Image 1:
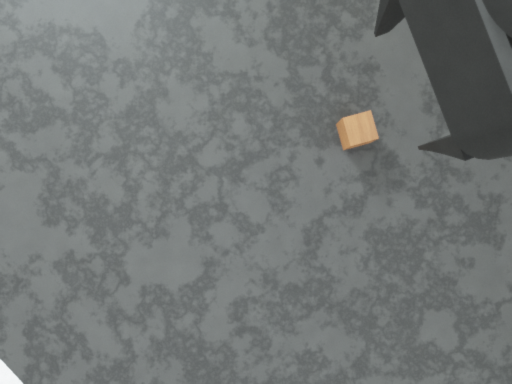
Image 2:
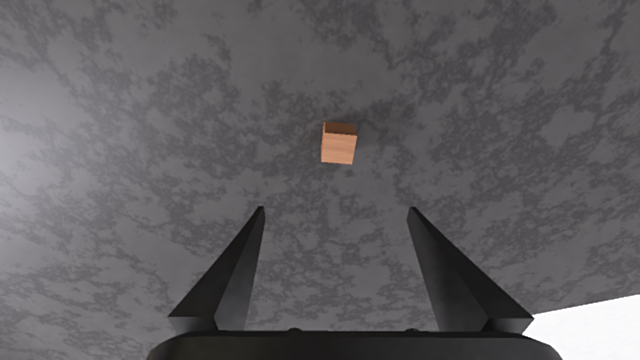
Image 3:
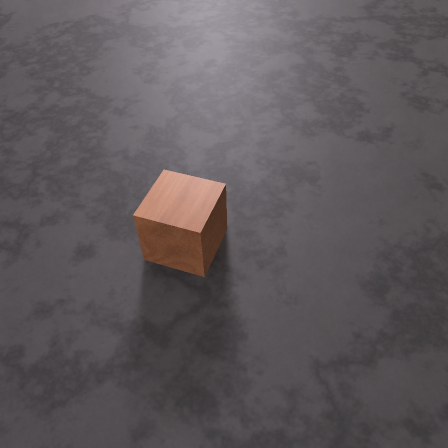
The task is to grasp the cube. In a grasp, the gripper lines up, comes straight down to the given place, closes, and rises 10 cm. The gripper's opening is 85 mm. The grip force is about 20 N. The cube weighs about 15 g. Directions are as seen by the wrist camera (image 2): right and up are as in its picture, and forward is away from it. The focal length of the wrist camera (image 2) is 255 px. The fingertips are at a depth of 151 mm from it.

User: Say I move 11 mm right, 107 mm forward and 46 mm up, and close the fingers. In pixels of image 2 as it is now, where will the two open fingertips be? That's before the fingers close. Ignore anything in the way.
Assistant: [298, 153] and [381, 153]

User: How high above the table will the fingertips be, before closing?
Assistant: 12 mm

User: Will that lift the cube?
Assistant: Yes.

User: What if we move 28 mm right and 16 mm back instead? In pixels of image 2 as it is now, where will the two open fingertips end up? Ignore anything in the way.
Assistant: [311, 215] and [471, 216]

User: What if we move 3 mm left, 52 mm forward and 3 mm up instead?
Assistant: [275, 200] and [381, 201]

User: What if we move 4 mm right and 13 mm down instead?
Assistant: [271, 233] and [414, 234]

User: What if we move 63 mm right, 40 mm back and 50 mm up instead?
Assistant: [388, 108] and [582, 109]

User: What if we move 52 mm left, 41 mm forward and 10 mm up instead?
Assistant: [207, 192] and [320, 193]

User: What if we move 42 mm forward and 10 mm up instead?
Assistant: [276, 191] and [389, 192]

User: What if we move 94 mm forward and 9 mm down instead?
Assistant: [285, 208] and [374, 209]
